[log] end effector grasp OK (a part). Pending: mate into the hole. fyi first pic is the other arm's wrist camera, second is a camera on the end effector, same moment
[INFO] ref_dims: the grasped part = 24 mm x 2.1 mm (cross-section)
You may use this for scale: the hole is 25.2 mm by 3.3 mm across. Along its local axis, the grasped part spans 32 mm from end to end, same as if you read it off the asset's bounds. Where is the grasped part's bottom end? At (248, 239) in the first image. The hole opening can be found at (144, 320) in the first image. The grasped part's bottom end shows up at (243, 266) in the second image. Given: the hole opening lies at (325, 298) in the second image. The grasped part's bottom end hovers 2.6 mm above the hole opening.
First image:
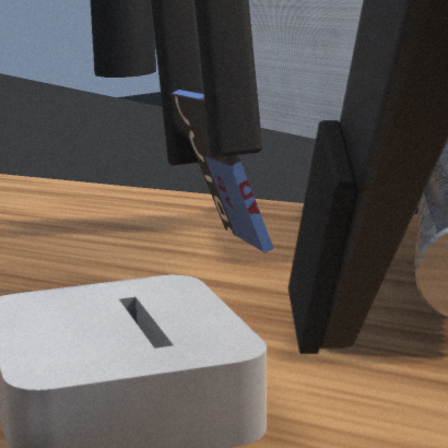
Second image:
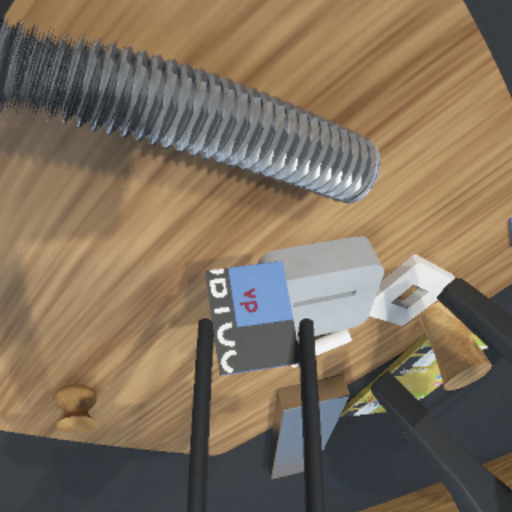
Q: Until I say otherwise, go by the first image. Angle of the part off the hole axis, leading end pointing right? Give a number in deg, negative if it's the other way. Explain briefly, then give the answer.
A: Leading end at (248, 239)
30 mm back along its center line: (195, 104)
If it were straight, that would be at (247, 91)
The difference has a component of 52.6 px left
At about 5.14 px/mm, that's 52.6 / 5.14 = 10.2 mm
Its rear end leans asin(10.2 / 30) = 20° that way, so its leading end points right
=> 20

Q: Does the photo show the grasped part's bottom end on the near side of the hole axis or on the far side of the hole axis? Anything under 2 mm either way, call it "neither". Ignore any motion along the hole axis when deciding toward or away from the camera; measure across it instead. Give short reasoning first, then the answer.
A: The first image: leading end at (248, 239), hole at (144, 320)
The second image: leading end at (243, 266), hole at (325, 298)
Let g be the gap along the axis, d the offset away from the first image's camera, and s the offset to the right in the first image
s ≈ 19.8 mm
In the first image it looks 15.9 mm out along the axis: 0.93 g + 0.36 d - 0.02 s = 15.9
In the second image it looks -19.2 mm across the axis (right is positive): -0.8 d + 0.6 s = -19.2
Solving: g = 2.5 mm, d = 38.8 mm
=> far side

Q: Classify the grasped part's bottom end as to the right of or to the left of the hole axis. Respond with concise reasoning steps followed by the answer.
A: Leading end at (248, 239), hole at (144, 320)
Gap along the axis ≈ 2.6 mm
Pushed straight in, it lands at (248, 251)
Its miss has a component of 104.8 px right
Scale that way ≈ 5.29 px/mm
Offset = 104.8 / 5.29 = 19.8 mm
=> right

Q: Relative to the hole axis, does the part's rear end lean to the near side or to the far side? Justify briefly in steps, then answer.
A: If it were straight, the part would be seen about 74° from end-on
It's seen about 72° from end-on
Its rear end leans 74 - 72 = 2° to the near side, so its leading end points to the far side
=> near side
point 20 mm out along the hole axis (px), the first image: (139, 207)
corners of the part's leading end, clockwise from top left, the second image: (205, 270), (282, 260), (281, 263), (205, 273)
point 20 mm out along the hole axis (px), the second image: (342, 343)
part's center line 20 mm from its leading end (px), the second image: (254, 329)
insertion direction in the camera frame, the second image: [-0.24, -0.83, 0.50]
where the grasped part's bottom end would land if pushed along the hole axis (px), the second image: (242, 260)
